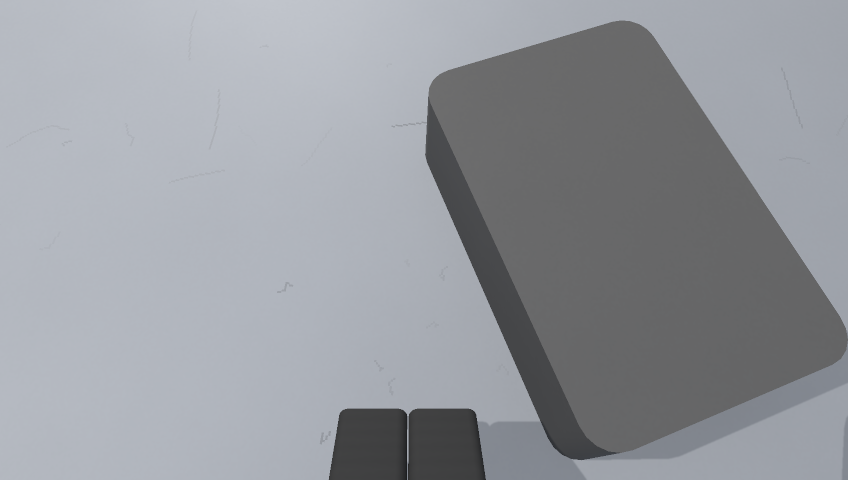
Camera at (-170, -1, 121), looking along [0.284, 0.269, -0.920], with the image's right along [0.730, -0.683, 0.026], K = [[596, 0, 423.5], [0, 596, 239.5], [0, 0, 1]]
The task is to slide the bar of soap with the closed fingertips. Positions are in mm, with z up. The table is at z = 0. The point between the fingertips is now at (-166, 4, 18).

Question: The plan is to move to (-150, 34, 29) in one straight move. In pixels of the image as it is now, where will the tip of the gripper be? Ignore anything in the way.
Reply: (359, 235)

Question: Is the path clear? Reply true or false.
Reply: true

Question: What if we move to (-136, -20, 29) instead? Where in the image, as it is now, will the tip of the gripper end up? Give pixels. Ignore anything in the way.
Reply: (665, 420)

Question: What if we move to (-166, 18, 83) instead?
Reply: (277, 224)

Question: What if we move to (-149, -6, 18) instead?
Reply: (522, 419)

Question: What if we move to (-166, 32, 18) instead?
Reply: (301, 322)

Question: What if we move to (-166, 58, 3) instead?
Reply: (233, 252)
